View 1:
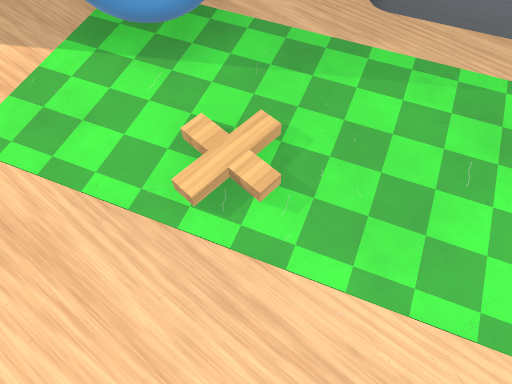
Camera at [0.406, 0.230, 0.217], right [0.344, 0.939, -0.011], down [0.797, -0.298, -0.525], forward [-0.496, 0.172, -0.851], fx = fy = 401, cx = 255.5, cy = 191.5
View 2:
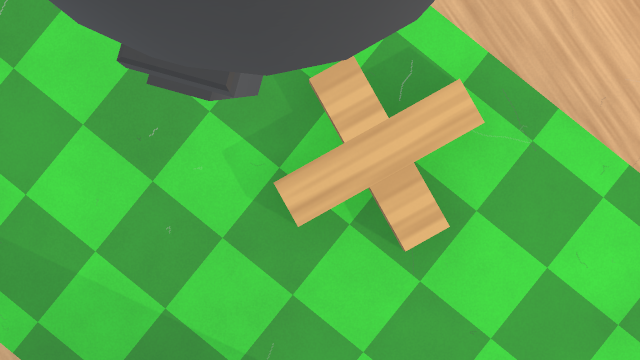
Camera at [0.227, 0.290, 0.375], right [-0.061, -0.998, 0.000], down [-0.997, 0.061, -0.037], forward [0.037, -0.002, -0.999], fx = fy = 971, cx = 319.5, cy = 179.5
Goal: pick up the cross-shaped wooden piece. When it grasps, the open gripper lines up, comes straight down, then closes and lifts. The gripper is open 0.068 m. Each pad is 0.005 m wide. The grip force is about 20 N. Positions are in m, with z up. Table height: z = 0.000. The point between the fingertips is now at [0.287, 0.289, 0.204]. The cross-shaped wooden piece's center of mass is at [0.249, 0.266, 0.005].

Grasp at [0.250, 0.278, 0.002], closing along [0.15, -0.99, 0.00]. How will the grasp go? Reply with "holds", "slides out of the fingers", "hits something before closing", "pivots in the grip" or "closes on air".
hits something before closing
